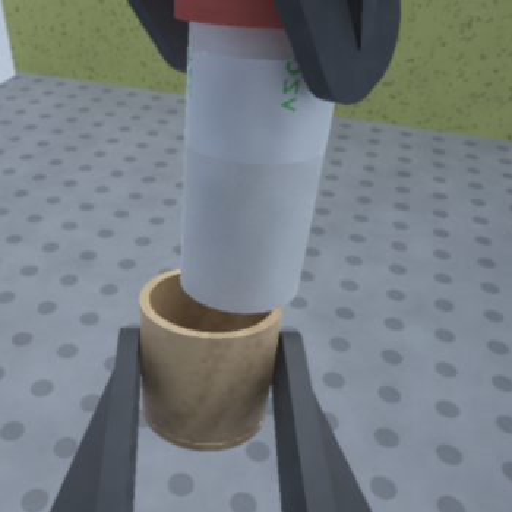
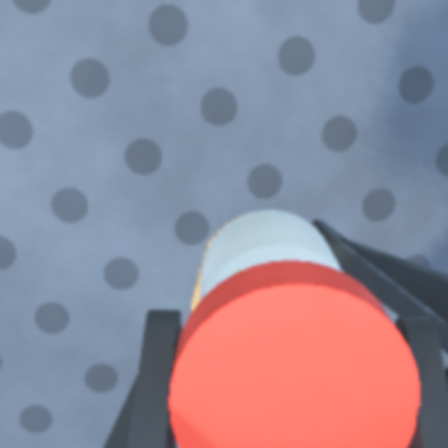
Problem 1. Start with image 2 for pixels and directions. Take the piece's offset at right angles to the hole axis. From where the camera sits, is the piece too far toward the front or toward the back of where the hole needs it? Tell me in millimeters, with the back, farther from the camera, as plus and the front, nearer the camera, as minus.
-9 mm
